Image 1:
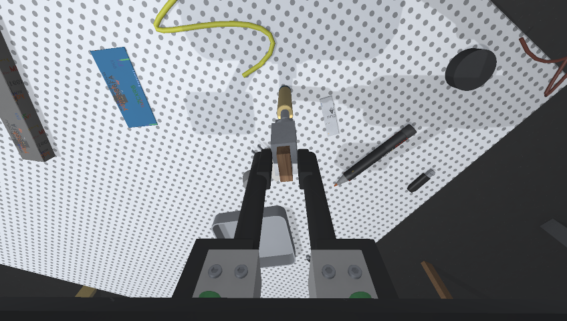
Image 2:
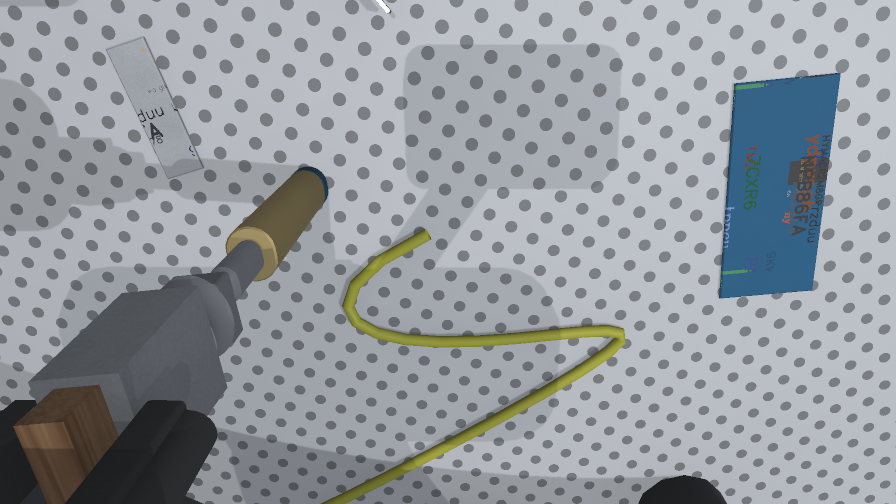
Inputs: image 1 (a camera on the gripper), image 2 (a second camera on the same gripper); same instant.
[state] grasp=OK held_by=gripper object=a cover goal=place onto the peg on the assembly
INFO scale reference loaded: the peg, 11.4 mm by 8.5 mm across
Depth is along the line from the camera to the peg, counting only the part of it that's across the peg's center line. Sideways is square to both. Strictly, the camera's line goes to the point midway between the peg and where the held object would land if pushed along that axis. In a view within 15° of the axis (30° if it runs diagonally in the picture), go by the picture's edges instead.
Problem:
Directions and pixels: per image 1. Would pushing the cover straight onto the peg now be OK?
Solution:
Yes. It's lined up and straight, so guide it straight on.
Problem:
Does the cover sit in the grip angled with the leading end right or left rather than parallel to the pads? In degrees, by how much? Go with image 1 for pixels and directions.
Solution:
0°
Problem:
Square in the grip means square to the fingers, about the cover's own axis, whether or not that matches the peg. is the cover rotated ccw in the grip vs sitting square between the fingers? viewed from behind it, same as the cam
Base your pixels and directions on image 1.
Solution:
yes
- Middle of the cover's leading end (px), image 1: (285, 128)
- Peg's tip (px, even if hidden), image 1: (285, 123)
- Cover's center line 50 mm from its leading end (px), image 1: (285, 157)
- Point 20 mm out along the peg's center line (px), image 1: (285, 132)
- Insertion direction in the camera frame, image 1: [0.01, -0.52, 0.85]
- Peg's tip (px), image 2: (223, 287)
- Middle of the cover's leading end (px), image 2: (208, 304)
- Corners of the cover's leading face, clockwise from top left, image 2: (172, 276), (228, 270), (244, 331), (189, 336)
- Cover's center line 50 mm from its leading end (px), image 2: (106, 423)
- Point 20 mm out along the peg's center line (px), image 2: (194, 320)
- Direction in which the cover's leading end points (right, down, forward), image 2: [0.00, -0.36, 0.93]
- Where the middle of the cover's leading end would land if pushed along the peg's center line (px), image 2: (223, 287)
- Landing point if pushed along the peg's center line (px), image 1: (285, 123)
